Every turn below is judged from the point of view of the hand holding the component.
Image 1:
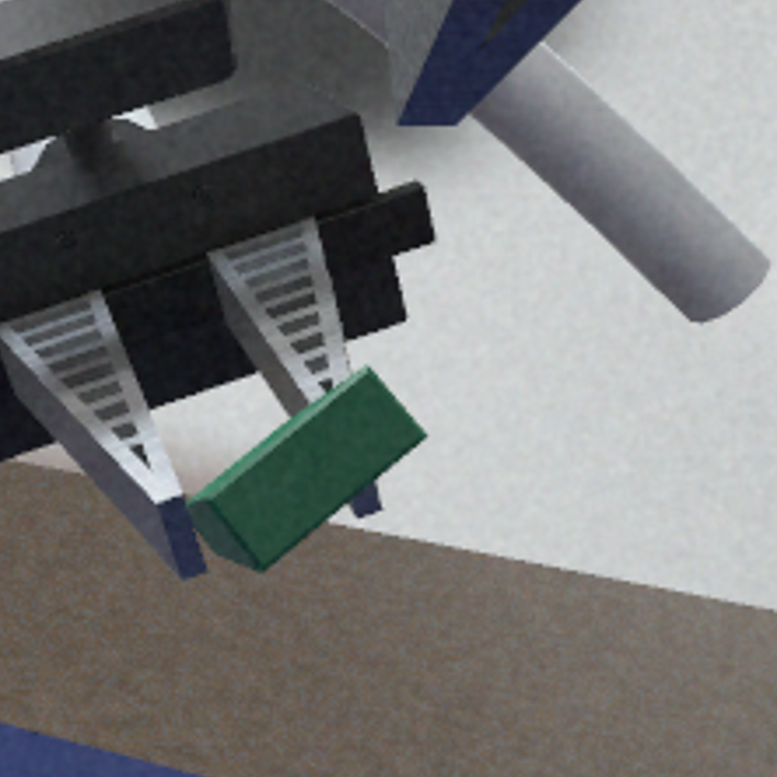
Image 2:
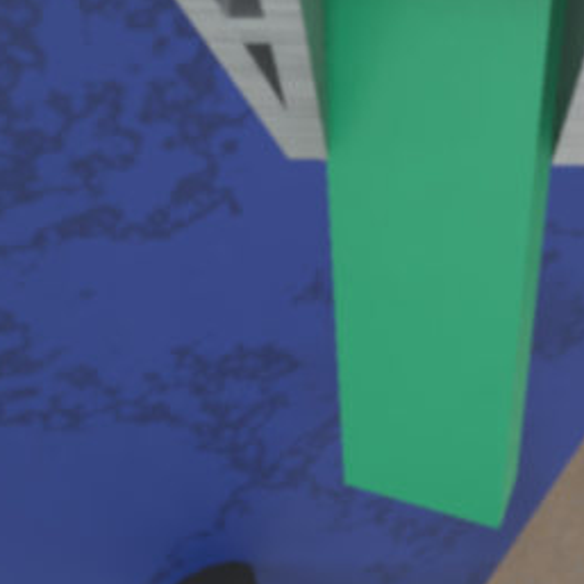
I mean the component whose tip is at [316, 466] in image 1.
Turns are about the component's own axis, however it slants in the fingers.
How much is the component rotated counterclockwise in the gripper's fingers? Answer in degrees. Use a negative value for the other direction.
-19.4
